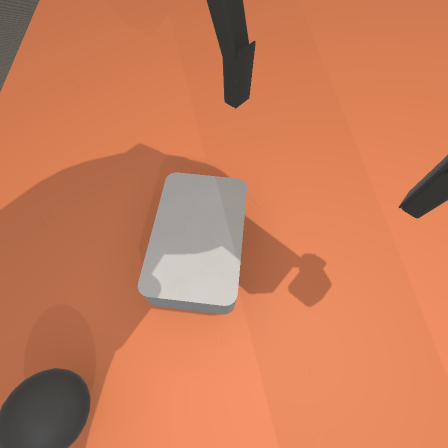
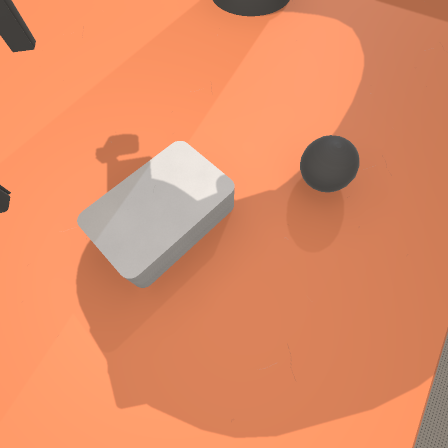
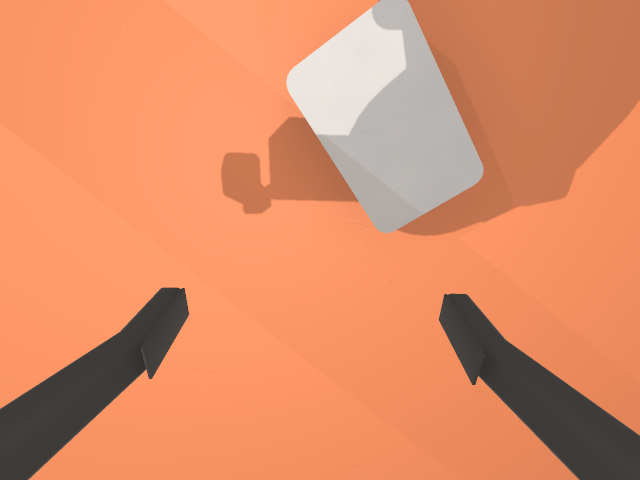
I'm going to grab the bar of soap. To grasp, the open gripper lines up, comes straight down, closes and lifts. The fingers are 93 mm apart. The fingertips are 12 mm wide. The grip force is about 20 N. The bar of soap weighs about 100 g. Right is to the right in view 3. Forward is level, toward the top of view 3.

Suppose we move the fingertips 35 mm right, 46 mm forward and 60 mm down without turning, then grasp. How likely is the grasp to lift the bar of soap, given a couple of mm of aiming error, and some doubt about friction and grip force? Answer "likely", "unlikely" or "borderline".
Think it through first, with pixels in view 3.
Open fingertips: (291, 145) and (486, 150)
Their height above the table: 18 mm
Way in: clear.
The fingers overlap it by 8 mm from their tips.
Width at the pads: 75 mm
Once gripped, the pads press on it about 25° from head-on.
Weight: about 100 g
Center of mass: (384, 127), 10 mm horizontally from the middle of where it's gripped
The pads can hold that.
Answer: likely

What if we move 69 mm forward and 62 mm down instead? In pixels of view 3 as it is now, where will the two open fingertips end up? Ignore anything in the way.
(211, 91) and (418, 97)

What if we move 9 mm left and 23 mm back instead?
(174, 349) and (409, 354)

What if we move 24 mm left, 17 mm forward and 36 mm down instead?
(157, 221) and (367, 226)

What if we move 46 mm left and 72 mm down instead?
(152, 226) and (317, 230)

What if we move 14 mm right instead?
(225, 301) and (478, 306)

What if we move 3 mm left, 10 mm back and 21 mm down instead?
(203, 292) and (415, 296)

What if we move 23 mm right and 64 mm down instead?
(272, 232) and (443, 236)
